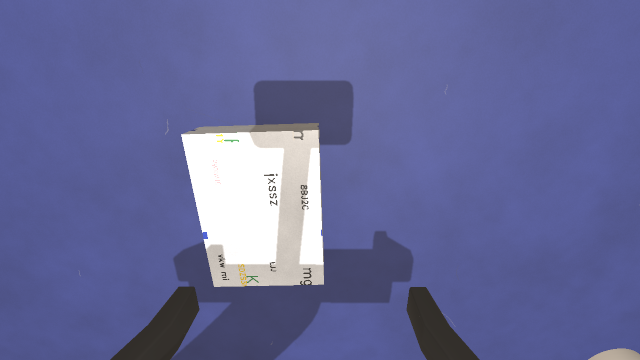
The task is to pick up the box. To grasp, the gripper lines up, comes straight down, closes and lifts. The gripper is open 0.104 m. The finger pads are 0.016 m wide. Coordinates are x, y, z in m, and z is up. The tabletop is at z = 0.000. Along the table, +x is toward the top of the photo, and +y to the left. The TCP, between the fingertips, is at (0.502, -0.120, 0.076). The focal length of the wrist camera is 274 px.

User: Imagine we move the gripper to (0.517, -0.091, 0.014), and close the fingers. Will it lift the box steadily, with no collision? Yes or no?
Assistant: Yes

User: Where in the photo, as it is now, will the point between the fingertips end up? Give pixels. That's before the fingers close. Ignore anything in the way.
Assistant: (265, 212)

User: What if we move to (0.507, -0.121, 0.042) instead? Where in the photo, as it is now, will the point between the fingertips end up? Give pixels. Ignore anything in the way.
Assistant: (308, 248)

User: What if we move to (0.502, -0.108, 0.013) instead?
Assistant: (291, 231)
